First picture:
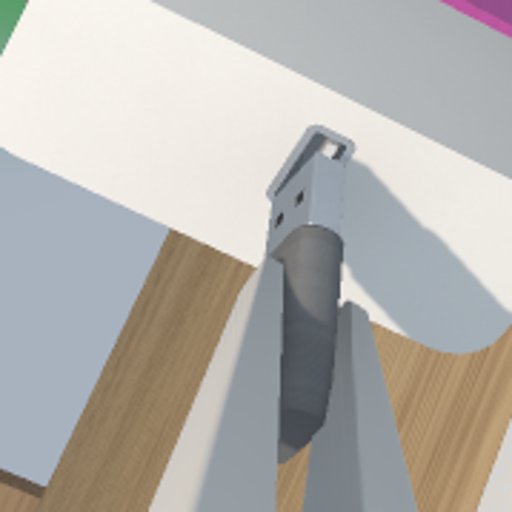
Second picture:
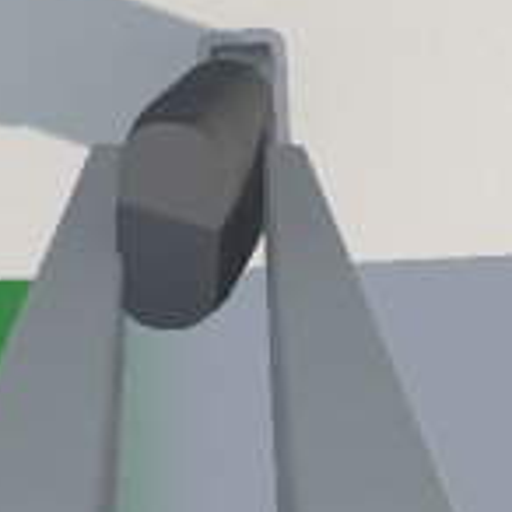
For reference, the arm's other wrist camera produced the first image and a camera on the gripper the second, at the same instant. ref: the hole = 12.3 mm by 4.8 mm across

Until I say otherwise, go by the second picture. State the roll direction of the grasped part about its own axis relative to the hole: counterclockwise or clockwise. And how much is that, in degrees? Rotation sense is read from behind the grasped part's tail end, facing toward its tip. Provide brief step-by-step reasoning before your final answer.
Across its tip, its midline runs from [216, 127] to [273, 130]
Matched to the hole, that would run from [216, 129] to [273, 128]
So it's rolled about 4° clockwise
Answer: 4° clockwise
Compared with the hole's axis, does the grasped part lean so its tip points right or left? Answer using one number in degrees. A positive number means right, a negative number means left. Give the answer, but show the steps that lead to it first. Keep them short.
Tip at [245, 129]
30 mm back along its center line: [185, 203]
If it were straight, that would be at [250, 285]
The difference has a component of 61.7 px left
At about 15.68 px/mm, that's 61.7 / 15.68 = 3.9 mm
Its tail end leans asin(3.9 / 30) = 7° that way, so its tip points right
Answer: 7
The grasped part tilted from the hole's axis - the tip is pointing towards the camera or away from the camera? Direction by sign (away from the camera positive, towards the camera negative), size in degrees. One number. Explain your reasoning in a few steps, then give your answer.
Tip at [245, 129]
30 mm back along its center line: [185, 203]
If it were straight, that would be at [250, 285]
The difference has a component of 78.6 px towards the camera
At about 14.72 px/mm, that's 78.6 / 14.72 = 5.3 mm
Its tail end leans asin(5.3 / 30) = 10° that way, so its tip points away from the camera
Answer: 10
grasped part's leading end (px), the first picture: [308, 181]
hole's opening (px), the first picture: [310, 170]
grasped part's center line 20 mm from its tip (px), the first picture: [294, 309]
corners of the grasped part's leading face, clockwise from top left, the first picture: [316, 150], [346, 163], [300, 212], [271, 199]
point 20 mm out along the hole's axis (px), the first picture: [291, 270]
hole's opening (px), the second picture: [244, 117]
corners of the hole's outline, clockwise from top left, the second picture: [210, 45], [270, 41], [278, 188], [218, 191]
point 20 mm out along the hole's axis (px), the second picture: [247, 210]
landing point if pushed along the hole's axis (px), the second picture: [244, 118]
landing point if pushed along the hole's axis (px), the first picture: [310, 170]
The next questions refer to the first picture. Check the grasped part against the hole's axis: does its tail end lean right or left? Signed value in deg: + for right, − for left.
4
